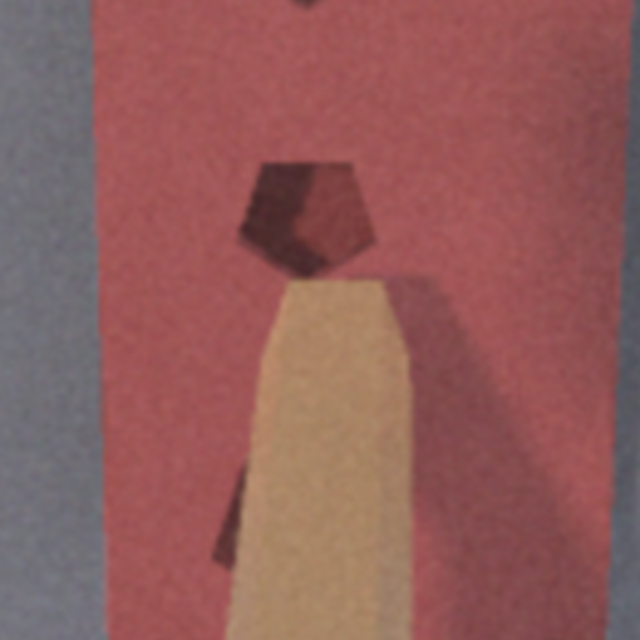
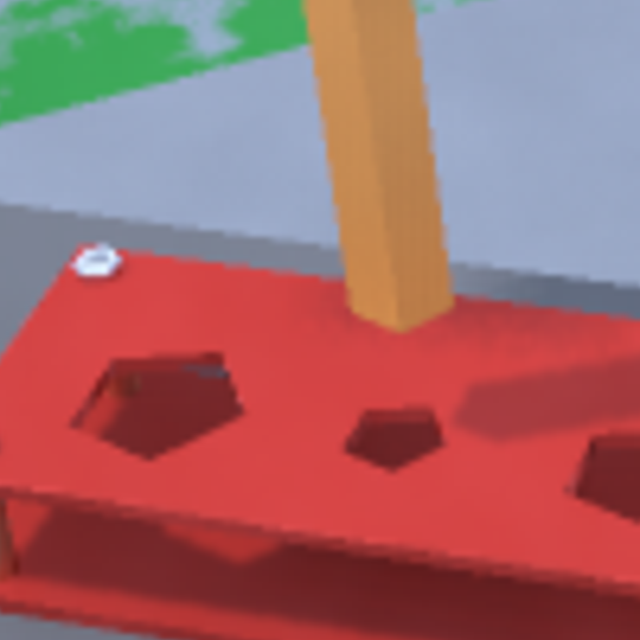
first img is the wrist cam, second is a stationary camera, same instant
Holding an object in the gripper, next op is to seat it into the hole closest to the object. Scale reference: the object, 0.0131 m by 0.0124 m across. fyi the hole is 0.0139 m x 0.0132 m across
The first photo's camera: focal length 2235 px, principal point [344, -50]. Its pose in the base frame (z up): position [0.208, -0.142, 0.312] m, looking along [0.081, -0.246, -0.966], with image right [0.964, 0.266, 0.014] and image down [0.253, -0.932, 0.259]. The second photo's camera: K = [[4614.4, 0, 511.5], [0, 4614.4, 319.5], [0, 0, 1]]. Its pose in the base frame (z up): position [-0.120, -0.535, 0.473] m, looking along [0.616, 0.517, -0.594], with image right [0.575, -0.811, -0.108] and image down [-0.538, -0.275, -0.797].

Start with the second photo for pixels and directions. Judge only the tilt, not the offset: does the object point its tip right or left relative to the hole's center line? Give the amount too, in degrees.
0 degrees

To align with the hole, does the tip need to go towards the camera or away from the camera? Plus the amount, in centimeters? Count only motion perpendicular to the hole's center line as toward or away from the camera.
0.11 cm towards

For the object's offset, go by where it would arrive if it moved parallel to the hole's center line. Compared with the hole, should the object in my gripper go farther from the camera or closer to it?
It should go closer to the camera.

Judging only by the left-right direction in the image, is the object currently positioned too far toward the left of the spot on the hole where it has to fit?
No

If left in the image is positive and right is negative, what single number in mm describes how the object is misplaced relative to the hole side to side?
-3.7 mm

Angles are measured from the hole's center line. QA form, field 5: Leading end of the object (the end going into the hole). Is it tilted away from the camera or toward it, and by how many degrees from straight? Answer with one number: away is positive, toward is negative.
3°
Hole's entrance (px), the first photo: [306, 220]
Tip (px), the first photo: [335, 338]
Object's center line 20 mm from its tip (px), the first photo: [328, 451]
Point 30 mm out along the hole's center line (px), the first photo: [305, 354]
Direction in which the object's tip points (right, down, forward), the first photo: [0.02, -0.28, 0.96]
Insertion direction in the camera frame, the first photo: [-0.01, -0.26, 0.97]
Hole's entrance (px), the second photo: [395, 436]
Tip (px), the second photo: [403, 298]
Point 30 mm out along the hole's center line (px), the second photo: [365, 248]
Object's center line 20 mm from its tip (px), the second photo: [385, 173]
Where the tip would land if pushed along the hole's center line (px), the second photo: [423, 427]
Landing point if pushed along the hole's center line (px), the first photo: [333, 247]
